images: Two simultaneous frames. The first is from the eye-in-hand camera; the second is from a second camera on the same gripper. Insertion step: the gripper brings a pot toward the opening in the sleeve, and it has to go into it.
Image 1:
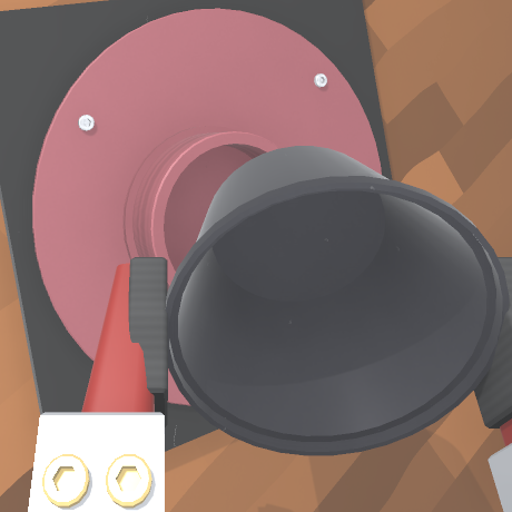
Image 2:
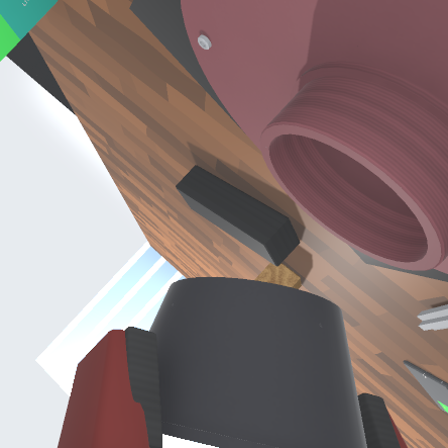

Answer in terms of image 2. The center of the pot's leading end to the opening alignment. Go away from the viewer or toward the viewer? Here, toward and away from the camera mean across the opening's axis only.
toward

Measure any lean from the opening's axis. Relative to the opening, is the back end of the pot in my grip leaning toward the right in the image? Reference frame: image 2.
Yes

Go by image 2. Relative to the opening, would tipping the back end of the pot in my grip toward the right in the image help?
No

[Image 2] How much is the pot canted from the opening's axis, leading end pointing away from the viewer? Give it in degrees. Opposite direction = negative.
9

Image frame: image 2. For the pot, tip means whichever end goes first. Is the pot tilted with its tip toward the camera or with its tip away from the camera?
It's tilted 9° with its tip away from the camera.
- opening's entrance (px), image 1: [237, 223]
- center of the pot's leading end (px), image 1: [296, 228]
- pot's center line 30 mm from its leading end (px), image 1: [332, 329]
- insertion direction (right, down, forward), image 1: [-0.39, 0.04, 0.92]
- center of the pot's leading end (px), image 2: [251, 302]
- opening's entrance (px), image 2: [340, 200]
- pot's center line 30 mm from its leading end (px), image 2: [232, 440]
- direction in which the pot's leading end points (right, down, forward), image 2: [0.21, -0.94, 0.28]
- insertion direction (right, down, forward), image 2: [0.68, -0.73, 0.02]
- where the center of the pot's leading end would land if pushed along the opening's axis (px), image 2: [340, 207]
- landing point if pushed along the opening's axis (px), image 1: [227, 214]

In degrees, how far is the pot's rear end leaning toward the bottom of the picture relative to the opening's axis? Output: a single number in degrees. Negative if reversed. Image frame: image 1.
30

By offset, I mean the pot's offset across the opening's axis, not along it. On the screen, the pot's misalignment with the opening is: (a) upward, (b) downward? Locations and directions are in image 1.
(a) upward

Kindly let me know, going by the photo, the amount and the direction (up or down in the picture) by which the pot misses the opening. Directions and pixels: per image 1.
Up, 2 mm
